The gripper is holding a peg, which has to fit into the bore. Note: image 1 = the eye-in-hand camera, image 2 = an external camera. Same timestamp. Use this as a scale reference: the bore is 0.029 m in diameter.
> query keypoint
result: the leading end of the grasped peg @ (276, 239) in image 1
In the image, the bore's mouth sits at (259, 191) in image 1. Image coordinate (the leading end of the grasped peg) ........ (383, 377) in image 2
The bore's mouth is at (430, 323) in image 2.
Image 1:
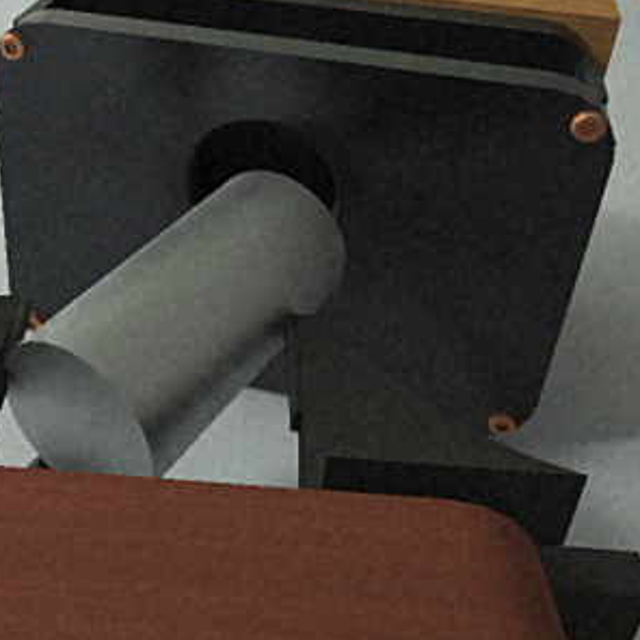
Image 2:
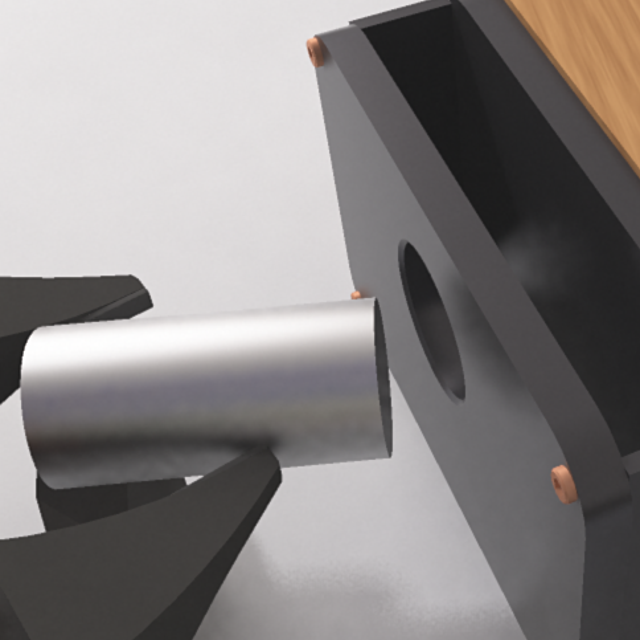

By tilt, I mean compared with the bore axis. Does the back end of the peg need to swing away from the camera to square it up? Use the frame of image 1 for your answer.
No
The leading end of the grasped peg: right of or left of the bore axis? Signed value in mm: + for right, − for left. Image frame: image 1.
6
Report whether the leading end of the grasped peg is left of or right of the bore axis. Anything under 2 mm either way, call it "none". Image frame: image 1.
right
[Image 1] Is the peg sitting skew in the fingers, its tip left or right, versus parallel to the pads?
right
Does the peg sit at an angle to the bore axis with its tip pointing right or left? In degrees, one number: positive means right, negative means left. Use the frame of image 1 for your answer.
19
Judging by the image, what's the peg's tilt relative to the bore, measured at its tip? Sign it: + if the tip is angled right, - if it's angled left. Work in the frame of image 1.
19°
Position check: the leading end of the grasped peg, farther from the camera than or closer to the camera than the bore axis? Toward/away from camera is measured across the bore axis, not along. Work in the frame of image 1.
farther
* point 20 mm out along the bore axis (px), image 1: (236, 247)
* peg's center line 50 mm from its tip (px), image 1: (101, 399)
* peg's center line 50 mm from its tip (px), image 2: (87, 404)
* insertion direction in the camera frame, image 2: [0.90, -0.34, 0.26]
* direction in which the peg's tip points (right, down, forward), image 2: [0.99, -0.09, 0.04]
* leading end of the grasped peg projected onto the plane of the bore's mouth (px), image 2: (444, 356)
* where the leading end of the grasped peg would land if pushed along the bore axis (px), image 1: (287, 208)
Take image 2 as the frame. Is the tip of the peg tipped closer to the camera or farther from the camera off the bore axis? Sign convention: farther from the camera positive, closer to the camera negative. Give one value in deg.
-13
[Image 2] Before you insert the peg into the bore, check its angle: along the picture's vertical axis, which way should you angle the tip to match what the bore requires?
Up
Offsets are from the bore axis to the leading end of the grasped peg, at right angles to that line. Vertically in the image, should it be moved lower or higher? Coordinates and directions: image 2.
Higher
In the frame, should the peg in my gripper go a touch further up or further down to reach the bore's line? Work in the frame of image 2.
up
